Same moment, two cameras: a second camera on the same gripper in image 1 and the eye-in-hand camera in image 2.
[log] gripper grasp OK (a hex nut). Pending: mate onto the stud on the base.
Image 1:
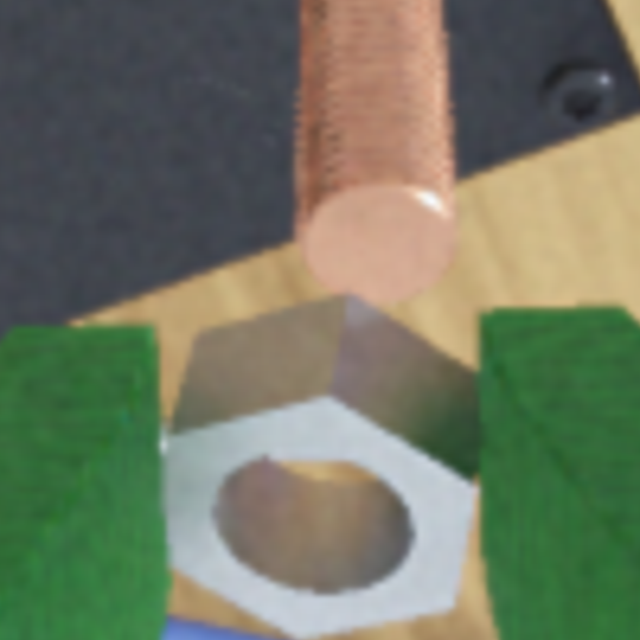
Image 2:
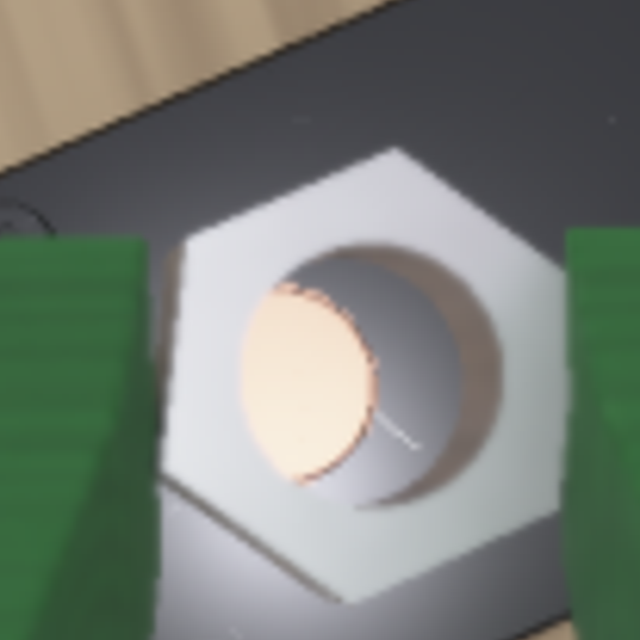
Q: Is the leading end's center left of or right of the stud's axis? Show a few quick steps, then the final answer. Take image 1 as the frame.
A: Leading end at (334, 413), stud at (378, 246)
Gap along the axis ≈ 18.1 mm
Pushed straight on, it lands at (333, 242)
Its miss has a component of 45.2 px left
Scale that way ≈ 13.72 px/mm
Offset = 45.2 / 13.72 = 3.3 mm
=> left
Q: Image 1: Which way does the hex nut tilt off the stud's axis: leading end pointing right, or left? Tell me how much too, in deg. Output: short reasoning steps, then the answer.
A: Leading end at (334, 413)
10 mm back along its center line: (313, 522)
If it were straight, that would be at (334, 523)
The difference has a component of 21.6 px left
At about 15.93 px/mm, that's 21.6 / 15.93 = 1.4 mm
Its tail end leans asin(1.4 / 10) = 8° that way, so its leading end points right
=> 8° right
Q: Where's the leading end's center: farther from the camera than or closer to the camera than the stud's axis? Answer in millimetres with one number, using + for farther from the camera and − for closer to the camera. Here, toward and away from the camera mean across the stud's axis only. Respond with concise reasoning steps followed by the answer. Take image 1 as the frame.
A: Leading end at (334, 413), stud at (378, 246)
Gap along the axis ≈ 18.1 mm
Pushed straight on, it lands at (333, 242)
Its miss has a component of 4.9 px closer to the camera
Scale that way ≈ 10.66 px/mm
Offset = 4.9 / 10.66 = 0.5 mm
=> -0.5
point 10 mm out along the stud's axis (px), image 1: (381, 337)
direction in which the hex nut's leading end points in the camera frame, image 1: [0.16, -0.63, 0.76]
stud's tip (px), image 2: (275, 386)
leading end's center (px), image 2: (340, 382)
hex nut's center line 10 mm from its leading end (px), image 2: (372, 374)
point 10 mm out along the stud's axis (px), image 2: (275, 379)
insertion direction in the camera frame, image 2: [-0.01, 0.10, 1.00]
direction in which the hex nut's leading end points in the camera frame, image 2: [-0.15, 0.09, 0.98]
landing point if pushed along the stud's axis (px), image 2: (333, 393)
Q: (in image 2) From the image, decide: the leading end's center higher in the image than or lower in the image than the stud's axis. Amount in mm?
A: 0.4 mm lower
